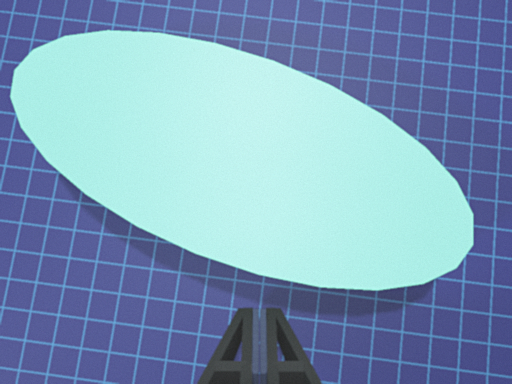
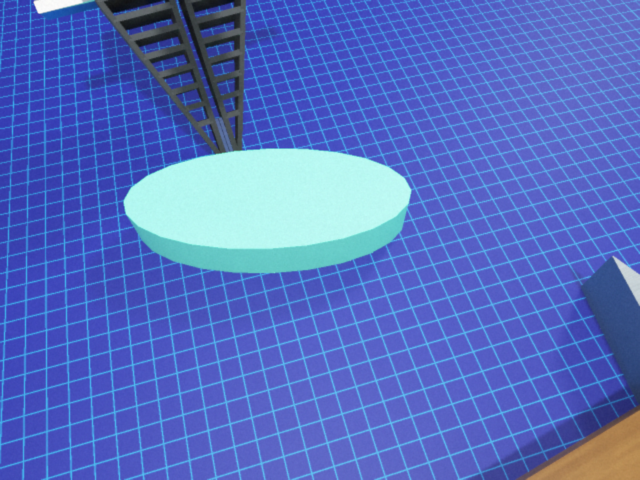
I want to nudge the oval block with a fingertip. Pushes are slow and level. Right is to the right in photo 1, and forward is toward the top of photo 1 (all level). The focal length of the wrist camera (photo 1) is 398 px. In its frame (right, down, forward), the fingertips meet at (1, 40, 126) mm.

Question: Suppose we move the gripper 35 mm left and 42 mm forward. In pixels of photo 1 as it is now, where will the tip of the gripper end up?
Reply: (154, 185)

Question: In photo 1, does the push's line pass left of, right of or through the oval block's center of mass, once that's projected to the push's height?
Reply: Left of it

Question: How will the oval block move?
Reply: It slides, and turns clockwise by about 15° (seen from above).
